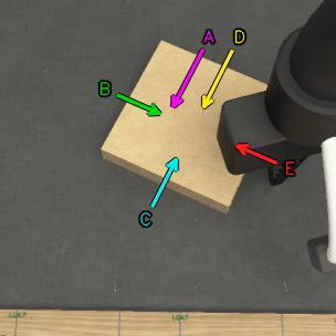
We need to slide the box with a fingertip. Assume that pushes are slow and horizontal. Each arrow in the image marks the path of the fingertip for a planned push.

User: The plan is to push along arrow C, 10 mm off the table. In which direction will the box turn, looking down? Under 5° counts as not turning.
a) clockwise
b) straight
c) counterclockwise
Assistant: b
